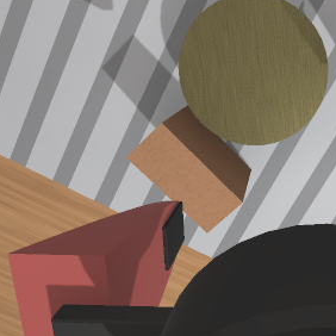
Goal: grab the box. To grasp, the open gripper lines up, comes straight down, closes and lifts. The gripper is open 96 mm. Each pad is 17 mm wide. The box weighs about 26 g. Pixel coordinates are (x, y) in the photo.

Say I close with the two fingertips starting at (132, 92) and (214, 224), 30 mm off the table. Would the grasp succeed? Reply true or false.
true
